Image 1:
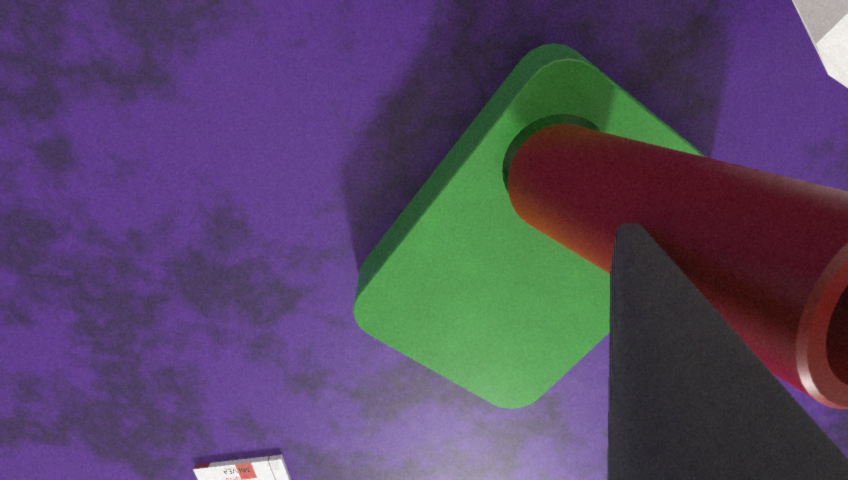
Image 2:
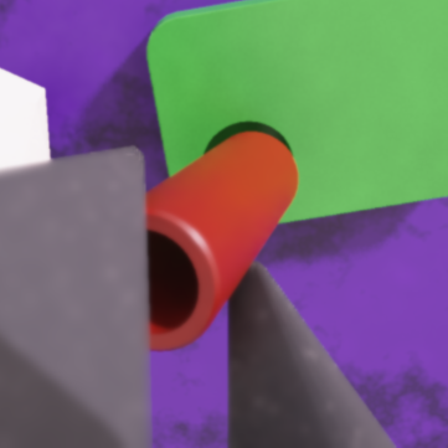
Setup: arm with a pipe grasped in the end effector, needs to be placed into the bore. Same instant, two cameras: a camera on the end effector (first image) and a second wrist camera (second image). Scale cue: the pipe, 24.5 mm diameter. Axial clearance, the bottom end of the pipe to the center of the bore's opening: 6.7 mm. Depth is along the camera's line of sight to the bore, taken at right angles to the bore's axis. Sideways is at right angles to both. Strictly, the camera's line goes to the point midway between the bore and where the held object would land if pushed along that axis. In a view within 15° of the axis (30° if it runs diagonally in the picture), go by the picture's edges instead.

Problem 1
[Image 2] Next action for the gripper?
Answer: Swing the pipe's back end 16.5 degrees right and 10.7 degrees away from the camera, pivoting on its tip. Shift the pipe 0.5 mm left and 1.1 mm towards the camera. Then guide it straight in.
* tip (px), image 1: (557, 178)
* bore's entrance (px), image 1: (557, 167)
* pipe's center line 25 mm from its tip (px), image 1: (622, 205)
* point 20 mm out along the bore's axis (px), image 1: (575, 203)
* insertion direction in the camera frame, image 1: [0.00, -0.47, 0.88]
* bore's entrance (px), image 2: (247, 166)
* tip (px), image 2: (253, 176)
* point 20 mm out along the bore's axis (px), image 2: (255, 190)
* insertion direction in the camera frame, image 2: [-0.01, -0.23, 0.97]
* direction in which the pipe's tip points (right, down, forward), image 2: [0.32, -0.13, 0.94]
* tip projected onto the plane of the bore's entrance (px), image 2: (250, 169)
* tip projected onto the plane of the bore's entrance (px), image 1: (551, 167)
